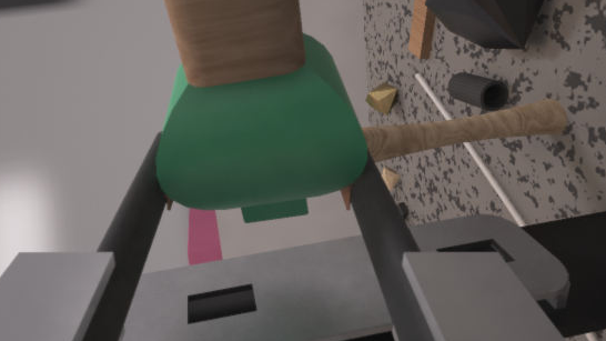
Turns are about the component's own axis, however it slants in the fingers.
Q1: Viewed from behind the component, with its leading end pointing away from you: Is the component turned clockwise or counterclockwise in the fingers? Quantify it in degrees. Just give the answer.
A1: counterclockwise, 2.3°
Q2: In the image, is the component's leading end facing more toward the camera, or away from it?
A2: away
